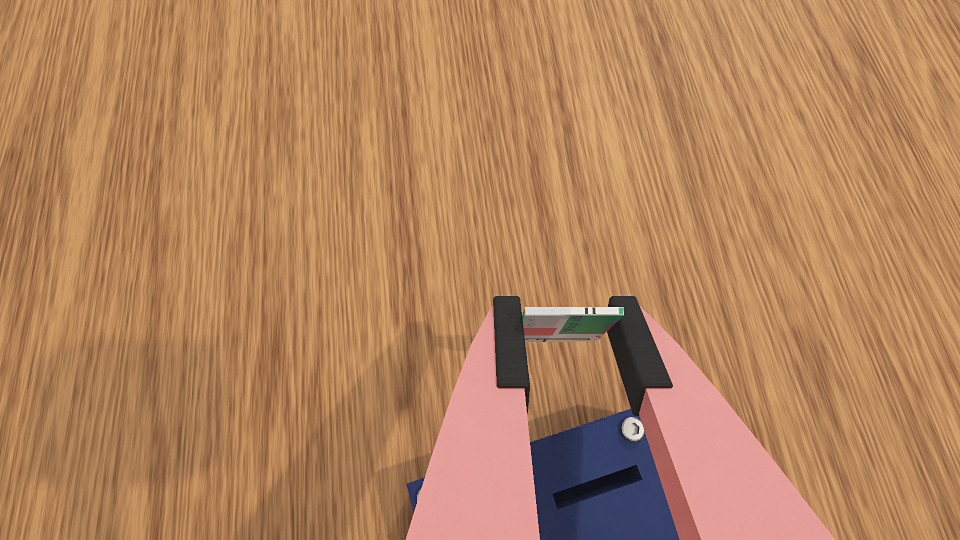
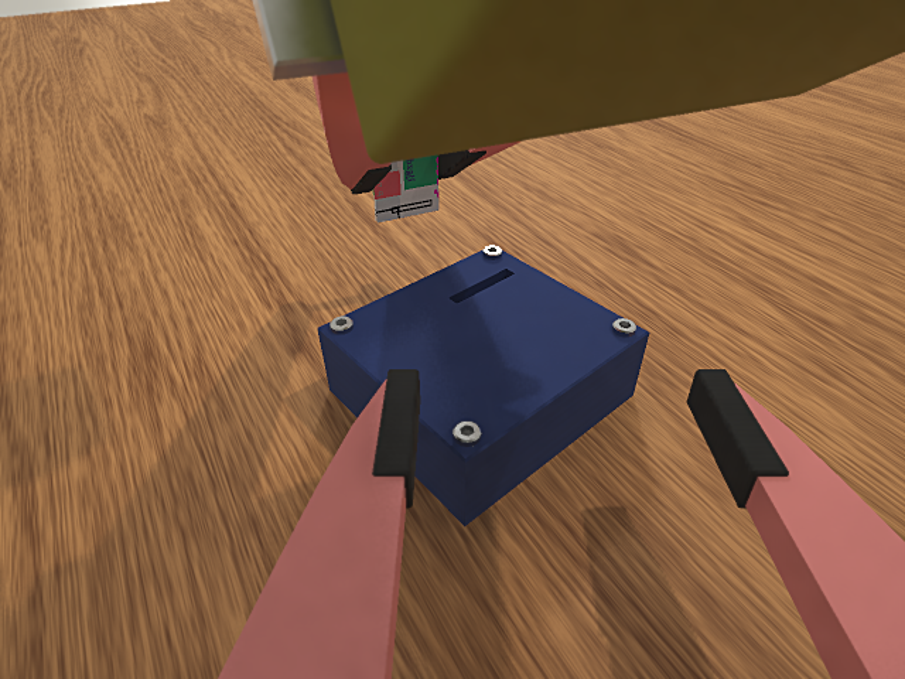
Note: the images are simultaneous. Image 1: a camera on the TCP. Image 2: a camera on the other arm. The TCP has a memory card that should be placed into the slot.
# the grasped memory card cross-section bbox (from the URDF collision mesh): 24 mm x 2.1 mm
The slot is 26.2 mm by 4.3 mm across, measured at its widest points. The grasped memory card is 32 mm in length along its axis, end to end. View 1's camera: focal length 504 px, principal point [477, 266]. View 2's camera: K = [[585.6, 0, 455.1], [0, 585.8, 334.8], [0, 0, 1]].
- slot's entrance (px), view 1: [597, 486]
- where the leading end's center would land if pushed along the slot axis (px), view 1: [552, 343]
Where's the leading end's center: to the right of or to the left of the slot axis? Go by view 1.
left
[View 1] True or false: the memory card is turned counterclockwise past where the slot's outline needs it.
False
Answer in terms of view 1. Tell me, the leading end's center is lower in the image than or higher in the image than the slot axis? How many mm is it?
higher, 41.6 mm
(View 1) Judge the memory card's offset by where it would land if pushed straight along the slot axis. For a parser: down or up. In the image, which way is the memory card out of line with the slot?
up
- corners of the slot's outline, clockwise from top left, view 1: [552, 493], [636, 464], [642, 479], [557, 509]
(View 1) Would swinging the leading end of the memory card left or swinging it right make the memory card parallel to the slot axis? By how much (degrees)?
0°
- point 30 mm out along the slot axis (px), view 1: [624, 494]
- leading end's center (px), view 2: [407, 215]
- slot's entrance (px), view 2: [482, 285]
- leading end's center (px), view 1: [556, 338]
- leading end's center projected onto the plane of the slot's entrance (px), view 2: [409, 234]
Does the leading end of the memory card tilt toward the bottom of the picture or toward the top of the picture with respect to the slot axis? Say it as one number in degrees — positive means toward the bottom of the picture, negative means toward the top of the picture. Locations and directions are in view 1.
0
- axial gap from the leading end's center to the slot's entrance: 7.9 mm
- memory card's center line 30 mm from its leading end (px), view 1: [572, 312]
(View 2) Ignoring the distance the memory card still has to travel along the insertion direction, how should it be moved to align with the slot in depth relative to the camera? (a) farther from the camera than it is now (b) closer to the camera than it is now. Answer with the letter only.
b
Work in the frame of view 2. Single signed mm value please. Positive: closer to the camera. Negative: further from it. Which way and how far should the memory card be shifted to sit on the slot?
34.6
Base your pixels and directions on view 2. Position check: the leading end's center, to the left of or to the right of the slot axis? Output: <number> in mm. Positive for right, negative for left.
-25.5
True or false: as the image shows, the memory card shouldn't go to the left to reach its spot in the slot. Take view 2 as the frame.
True
